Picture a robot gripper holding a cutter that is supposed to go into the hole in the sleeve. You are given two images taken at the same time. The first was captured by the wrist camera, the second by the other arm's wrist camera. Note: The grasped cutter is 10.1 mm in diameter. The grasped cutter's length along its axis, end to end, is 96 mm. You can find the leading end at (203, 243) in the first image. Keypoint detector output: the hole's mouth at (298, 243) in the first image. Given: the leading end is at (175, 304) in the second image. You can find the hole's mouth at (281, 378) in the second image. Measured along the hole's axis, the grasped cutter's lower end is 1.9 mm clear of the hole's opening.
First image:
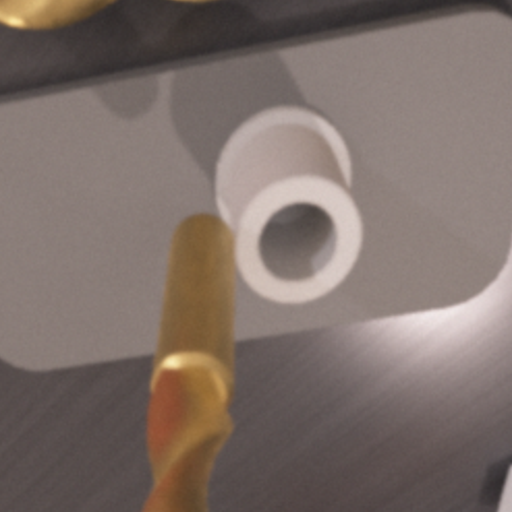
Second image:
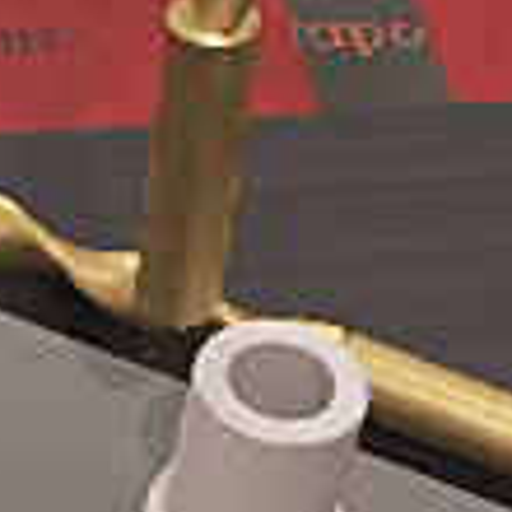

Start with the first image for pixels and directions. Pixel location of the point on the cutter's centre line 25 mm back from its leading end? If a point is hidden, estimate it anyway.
(197, 321)
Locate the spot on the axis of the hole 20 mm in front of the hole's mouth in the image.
(313, 303)
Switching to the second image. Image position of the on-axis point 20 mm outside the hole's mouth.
(313, 255)
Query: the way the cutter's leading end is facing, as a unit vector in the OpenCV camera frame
[0.04, 0.73, 0.68]
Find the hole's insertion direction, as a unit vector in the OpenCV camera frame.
[0.00, 0.70, 0.71]
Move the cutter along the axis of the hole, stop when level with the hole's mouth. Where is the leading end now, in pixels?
(173, 315)
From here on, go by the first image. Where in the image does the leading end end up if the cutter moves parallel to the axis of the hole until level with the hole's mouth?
(202, 238)
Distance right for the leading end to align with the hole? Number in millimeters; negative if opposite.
14.7
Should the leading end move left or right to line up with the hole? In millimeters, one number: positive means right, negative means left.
14.7
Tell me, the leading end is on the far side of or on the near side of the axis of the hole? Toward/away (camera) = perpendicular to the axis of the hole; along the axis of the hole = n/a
Near side
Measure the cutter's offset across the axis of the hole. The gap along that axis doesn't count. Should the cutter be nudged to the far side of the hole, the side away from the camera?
Yes
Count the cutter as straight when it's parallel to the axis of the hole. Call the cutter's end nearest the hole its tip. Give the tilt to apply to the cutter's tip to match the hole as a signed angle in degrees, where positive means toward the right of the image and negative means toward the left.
-3°
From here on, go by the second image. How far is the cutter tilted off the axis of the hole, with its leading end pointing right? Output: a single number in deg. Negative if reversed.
3
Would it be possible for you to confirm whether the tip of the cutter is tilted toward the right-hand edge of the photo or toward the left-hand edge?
It is tilted toward the right-hand edge.
